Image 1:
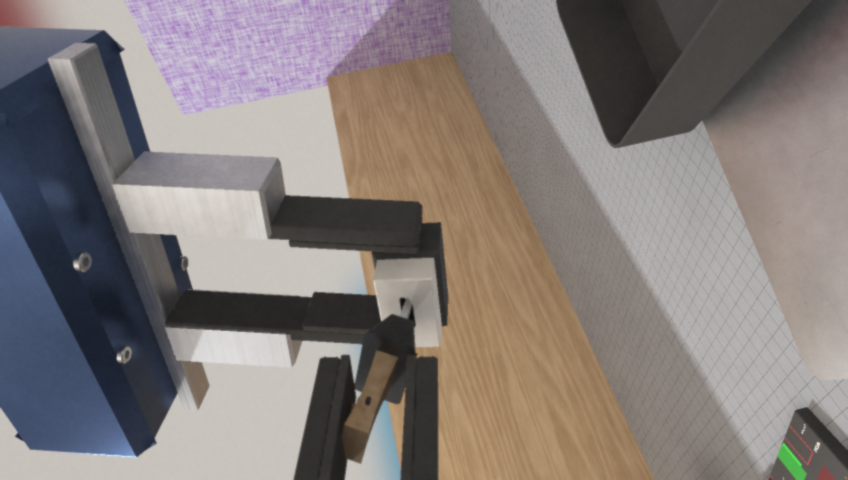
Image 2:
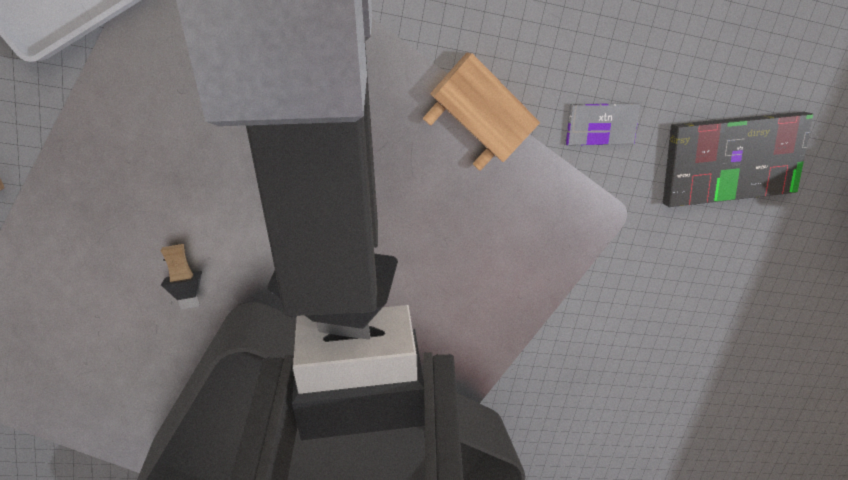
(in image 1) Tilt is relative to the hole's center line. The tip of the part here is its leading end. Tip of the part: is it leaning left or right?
Right.
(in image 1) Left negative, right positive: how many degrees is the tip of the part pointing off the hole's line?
11.0°
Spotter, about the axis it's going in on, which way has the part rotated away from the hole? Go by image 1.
Clockwise
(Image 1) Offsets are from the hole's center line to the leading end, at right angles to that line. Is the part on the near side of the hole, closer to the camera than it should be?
Yes
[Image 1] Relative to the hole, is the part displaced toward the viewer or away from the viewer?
Toward the viewer
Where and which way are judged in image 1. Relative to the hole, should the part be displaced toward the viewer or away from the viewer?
Away from the viewer
